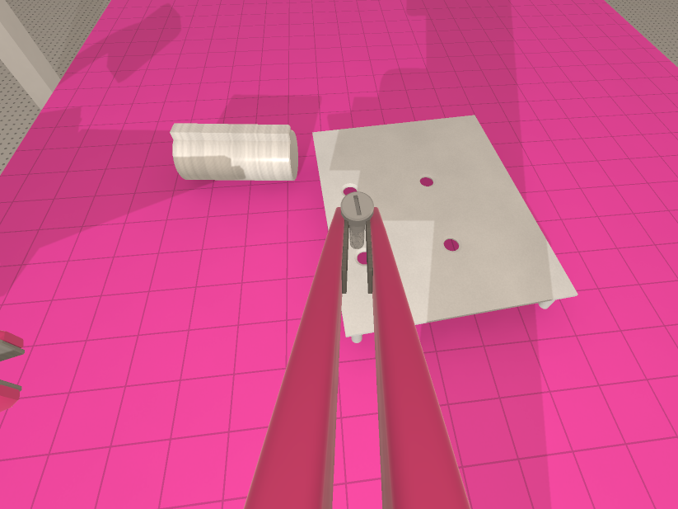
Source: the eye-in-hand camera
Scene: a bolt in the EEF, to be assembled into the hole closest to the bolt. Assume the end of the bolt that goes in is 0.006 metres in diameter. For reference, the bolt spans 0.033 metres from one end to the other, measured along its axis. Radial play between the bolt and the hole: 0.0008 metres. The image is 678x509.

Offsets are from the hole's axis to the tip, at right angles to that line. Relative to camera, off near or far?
Near
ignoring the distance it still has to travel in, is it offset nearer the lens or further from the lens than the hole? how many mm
nearer the lens, 5.6 mm
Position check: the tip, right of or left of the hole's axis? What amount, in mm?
left, 3.6 mm
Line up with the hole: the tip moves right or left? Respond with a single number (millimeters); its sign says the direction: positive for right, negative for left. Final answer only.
3.6
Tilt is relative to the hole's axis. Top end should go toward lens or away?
away
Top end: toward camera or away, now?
toward
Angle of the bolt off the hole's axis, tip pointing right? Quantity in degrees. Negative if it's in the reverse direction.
0
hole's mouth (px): [364, 256]
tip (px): [357, 243]
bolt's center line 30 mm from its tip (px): [357, 208]
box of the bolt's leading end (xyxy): [350, 236, 363, 249]
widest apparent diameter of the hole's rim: 16 px
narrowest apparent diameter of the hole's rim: 13 px
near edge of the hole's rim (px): [364, 263]
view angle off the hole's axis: 32°
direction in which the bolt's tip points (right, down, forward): [-0.03, 0.41, 0.91]
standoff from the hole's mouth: 19.5 mm
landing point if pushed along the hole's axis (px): [357, 267]
